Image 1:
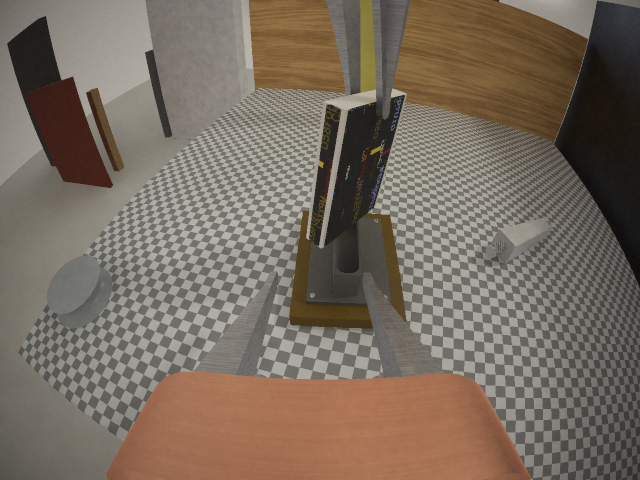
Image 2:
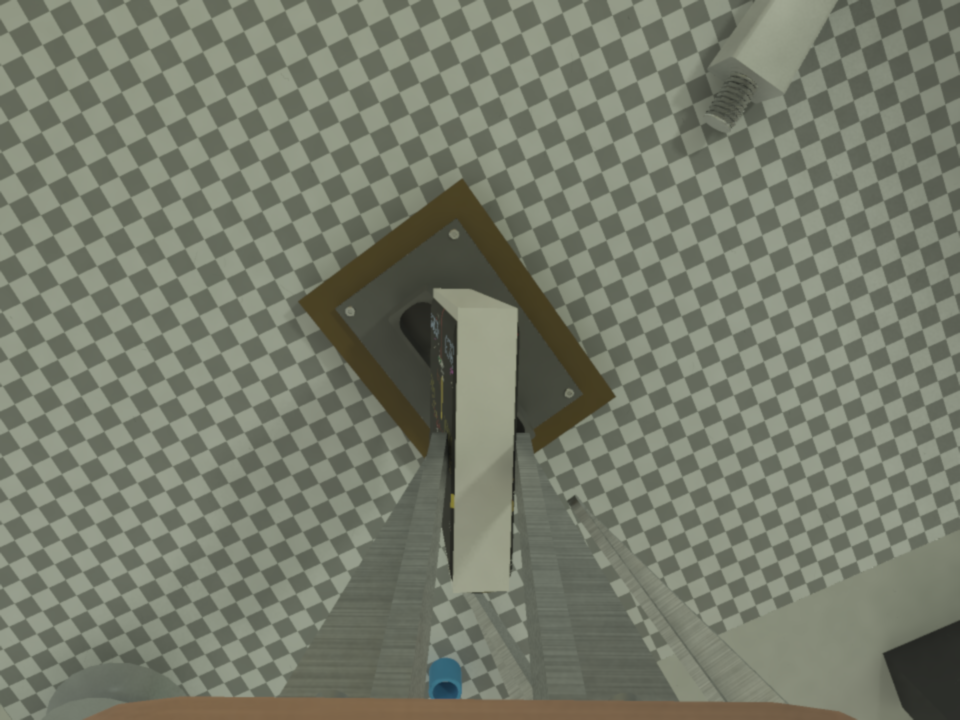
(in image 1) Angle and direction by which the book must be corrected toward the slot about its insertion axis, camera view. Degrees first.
37.6° counterclockwise
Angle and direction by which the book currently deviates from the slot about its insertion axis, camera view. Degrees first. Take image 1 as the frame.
37.6° clockwise
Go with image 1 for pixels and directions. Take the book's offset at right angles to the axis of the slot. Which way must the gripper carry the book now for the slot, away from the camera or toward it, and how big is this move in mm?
Toward the camera, 5.1 mm.
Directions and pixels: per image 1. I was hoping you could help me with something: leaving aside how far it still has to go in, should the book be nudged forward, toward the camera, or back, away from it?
forward
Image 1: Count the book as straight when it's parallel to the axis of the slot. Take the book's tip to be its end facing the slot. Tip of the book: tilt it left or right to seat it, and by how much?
Right by 5.7°
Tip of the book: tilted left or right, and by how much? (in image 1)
Left by 5.7°
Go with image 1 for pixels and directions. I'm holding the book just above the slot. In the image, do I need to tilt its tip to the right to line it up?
Yes
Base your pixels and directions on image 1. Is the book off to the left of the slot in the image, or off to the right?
It's off to the left.
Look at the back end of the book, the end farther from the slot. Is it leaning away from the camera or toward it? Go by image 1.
Away
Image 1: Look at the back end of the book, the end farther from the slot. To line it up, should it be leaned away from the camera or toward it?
Toward it
